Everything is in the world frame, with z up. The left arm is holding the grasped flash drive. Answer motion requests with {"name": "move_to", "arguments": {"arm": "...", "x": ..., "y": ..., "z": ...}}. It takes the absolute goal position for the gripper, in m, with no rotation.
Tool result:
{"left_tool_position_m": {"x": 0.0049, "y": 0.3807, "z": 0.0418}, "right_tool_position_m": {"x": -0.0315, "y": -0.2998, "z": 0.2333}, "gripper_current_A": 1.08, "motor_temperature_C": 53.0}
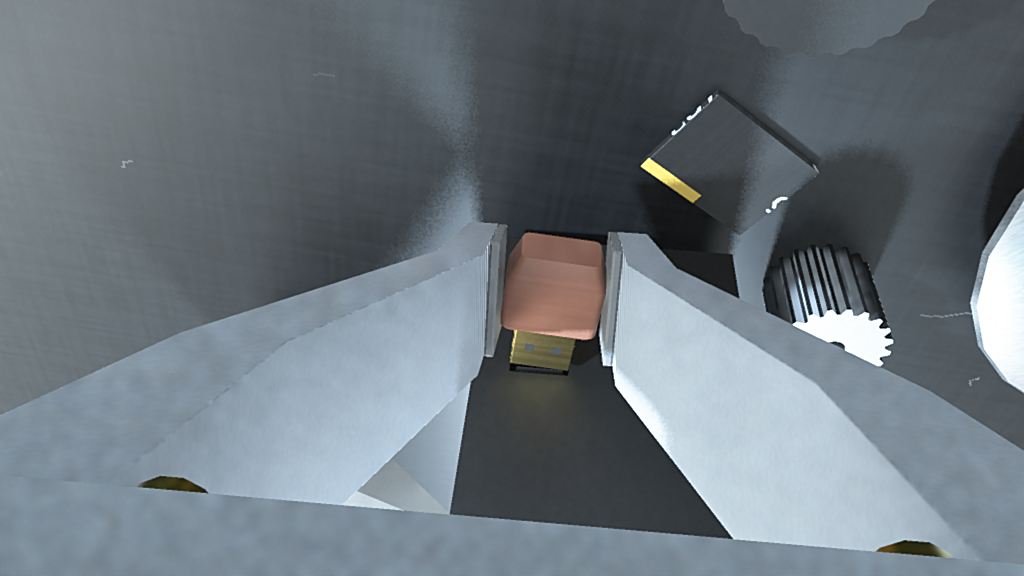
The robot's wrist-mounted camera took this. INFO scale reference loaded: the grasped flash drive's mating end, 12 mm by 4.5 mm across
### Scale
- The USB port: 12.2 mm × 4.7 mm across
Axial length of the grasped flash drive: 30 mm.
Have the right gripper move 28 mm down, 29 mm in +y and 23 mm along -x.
{"name": "move_to", "arguments": {"arm": "right", "x": -0.0545, "y": -0.2708, "z": 0.2053}}
